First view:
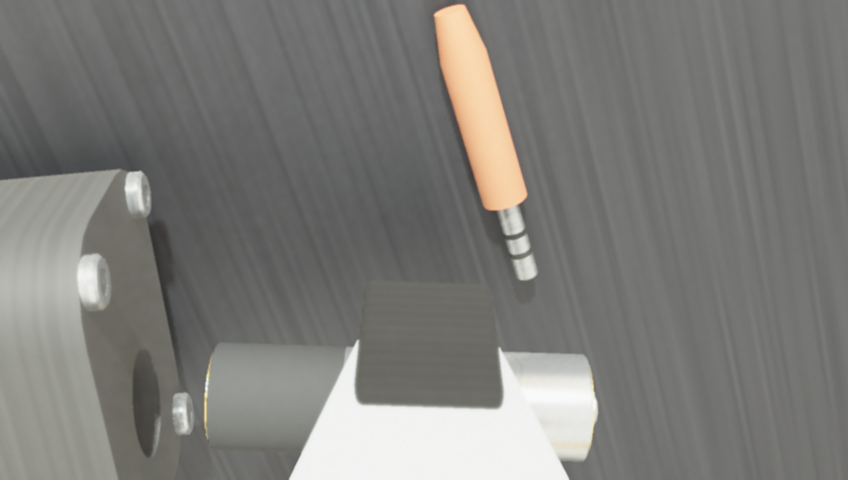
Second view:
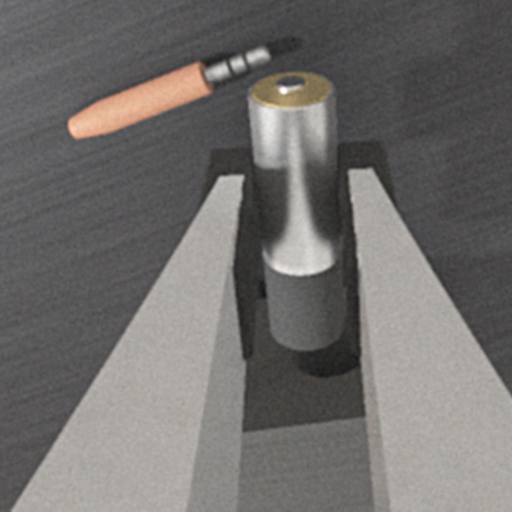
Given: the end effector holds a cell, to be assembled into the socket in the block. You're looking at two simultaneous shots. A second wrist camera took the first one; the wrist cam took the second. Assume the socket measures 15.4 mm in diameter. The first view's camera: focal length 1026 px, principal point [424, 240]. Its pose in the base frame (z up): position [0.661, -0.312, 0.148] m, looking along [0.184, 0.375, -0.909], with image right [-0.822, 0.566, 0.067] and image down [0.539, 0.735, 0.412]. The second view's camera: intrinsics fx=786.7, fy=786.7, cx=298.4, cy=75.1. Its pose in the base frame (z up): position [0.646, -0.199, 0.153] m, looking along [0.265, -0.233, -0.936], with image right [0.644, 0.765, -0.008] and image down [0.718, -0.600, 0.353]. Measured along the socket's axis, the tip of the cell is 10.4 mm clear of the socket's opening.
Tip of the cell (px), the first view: [214, 395]
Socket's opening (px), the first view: [147, 402]
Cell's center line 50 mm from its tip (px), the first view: [584, 407]
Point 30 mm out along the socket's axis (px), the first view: [361, 381]
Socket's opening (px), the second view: [330, 350]
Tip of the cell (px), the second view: [307, 324]
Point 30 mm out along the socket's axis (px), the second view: [305, 221]
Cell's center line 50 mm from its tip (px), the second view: [291, 88]
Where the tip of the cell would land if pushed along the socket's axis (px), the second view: [316, 368]
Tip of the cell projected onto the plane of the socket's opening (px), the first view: [136, 403]
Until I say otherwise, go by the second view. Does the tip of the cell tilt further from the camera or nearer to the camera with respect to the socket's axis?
Further
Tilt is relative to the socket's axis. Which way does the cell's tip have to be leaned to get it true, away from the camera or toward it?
Toward
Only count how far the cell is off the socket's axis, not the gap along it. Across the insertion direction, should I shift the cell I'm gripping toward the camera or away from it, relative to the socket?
I should shift it away from the camera.
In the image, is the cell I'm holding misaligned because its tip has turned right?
No
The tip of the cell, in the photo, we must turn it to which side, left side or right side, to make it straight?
right
